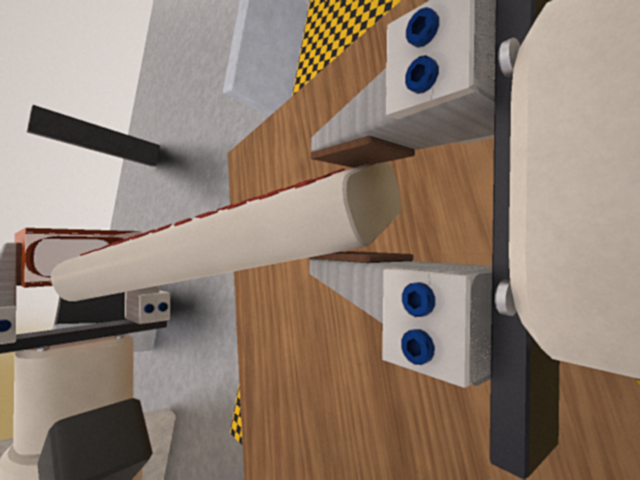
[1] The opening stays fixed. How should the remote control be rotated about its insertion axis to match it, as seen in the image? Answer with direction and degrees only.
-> clockwise 21 degrees

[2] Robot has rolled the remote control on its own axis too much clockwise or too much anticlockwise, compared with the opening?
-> anticlockwise

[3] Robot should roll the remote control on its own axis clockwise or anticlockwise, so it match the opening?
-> clockwise

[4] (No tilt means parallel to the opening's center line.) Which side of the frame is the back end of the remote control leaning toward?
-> Right

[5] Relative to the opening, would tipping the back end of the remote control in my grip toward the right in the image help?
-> No

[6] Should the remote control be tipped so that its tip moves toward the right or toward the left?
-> Its tip should move toward the right.

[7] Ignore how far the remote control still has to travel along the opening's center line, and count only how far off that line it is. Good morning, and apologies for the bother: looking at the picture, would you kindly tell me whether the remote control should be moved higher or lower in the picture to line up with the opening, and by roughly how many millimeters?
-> Higher, by 6 mm

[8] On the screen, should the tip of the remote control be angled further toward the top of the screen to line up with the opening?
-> Yes

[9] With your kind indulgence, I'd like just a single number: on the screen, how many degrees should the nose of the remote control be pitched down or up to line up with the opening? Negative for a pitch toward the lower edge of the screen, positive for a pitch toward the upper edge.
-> +9°

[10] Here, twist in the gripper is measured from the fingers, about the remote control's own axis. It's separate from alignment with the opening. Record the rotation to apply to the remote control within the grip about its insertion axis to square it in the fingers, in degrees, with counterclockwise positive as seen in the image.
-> -19°

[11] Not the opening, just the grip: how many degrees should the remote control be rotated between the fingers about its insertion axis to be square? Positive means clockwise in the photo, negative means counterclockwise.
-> 19°

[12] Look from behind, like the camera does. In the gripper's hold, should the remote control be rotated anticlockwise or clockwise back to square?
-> It should be rotated clockwise by 19 degrees.
